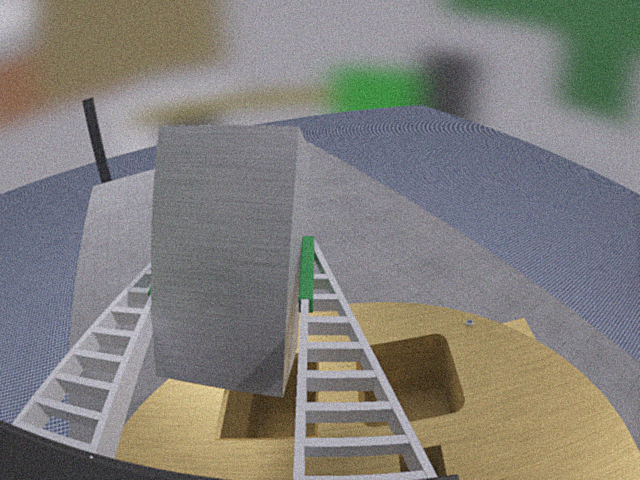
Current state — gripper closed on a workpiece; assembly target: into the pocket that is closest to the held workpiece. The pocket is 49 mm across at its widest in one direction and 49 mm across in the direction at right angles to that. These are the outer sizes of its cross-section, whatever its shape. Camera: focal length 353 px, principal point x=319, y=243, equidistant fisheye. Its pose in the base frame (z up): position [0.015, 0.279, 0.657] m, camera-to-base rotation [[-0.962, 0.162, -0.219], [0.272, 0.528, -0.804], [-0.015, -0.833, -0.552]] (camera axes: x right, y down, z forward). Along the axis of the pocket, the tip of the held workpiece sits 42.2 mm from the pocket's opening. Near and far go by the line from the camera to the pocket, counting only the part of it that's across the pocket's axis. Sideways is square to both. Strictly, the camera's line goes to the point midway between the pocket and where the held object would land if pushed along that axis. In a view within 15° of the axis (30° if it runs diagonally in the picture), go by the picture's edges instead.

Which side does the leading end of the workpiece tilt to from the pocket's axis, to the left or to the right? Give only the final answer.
Left
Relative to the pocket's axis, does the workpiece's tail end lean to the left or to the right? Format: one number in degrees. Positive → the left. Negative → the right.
-29
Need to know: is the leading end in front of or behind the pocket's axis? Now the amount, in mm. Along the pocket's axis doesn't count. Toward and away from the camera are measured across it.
In front, 8.4 mm
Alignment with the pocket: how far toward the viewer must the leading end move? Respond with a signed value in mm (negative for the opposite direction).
-8.4
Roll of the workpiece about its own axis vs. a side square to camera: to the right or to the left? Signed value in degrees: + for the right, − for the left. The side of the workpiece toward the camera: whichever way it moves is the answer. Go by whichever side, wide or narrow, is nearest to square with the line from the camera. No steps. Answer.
-16
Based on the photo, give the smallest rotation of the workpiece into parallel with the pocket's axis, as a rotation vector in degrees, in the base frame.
[-22, 23, 6]
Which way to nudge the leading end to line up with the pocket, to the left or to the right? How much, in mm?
Right, 5.4 mm
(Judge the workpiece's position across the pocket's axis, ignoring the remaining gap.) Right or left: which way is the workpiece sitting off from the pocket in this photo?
left
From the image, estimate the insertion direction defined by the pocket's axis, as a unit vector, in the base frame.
[-0.20, 0.06, -0.98]
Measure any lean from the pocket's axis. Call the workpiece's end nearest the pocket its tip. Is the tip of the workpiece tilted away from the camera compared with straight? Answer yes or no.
no
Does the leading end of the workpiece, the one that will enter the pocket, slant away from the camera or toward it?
toward
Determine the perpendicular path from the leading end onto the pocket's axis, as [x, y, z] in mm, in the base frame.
[-2.6, -9.7, 0.0]
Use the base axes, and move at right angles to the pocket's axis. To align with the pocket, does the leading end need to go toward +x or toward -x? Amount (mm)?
-x, 2.6 mm
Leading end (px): x=233, y=361
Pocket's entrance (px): x=268, y=394
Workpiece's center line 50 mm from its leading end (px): x=236, y=241
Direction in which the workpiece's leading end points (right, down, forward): [-0.07, 0.99, 0.09]
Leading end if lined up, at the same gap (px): x=237, y=343
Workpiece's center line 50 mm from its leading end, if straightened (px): x=179, y=268
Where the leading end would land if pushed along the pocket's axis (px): x=267, y=411
